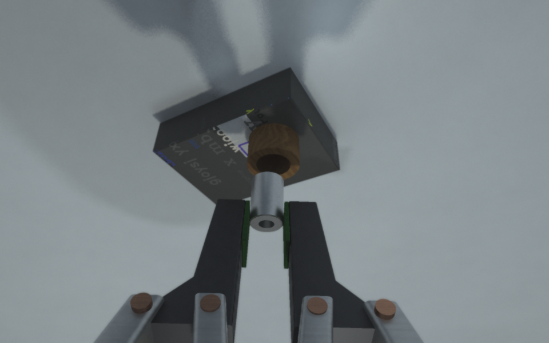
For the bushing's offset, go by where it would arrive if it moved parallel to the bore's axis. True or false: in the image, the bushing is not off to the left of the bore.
False
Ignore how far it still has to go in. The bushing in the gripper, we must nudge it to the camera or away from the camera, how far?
To the camera, 1 mm.
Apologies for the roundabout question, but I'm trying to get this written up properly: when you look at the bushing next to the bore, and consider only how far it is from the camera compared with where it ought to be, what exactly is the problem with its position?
It's too far from the camera
